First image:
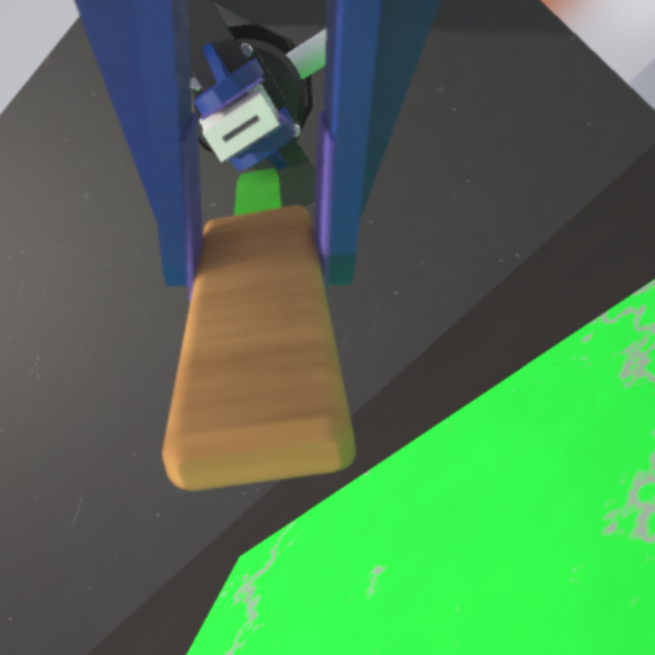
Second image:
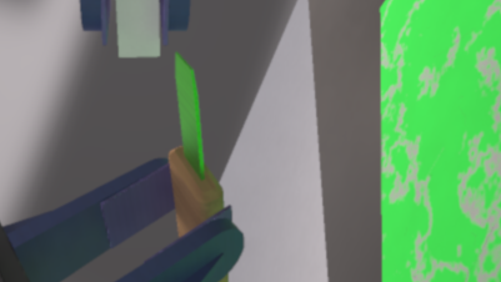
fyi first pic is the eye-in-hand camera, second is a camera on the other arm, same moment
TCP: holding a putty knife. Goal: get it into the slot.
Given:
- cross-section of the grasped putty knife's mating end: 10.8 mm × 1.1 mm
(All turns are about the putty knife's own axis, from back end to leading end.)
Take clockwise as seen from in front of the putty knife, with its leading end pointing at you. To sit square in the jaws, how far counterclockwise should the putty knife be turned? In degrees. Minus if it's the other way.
10
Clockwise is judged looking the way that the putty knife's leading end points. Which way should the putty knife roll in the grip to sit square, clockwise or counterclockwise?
Clockwise
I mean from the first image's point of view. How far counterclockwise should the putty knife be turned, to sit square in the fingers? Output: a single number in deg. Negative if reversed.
-10
